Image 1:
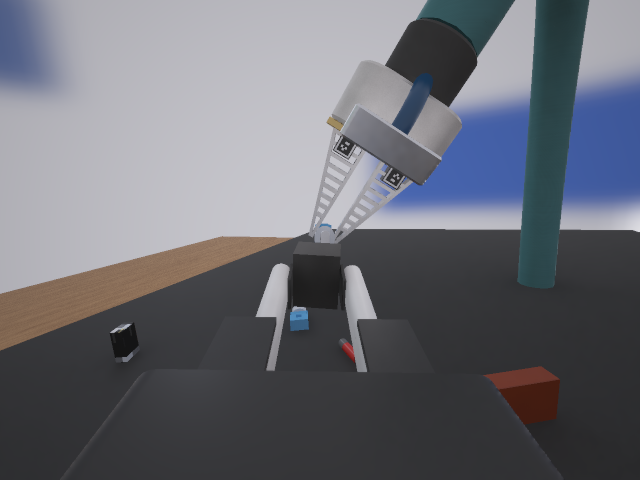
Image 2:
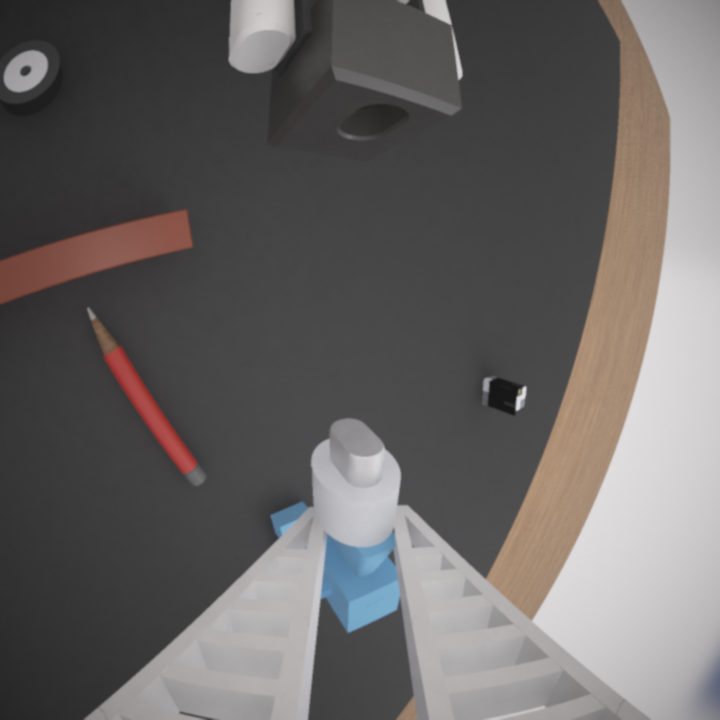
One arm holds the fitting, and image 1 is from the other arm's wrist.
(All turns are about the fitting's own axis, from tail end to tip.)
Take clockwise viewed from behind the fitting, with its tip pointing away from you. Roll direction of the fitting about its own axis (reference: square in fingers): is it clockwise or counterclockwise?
Clockwise
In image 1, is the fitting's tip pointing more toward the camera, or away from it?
Toward
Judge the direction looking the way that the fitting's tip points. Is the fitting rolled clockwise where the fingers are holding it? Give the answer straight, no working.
Yes
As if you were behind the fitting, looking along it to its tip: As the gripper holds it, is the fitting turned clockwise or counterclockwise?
Clockwise
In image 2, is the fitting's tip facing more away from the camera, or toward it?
Toward
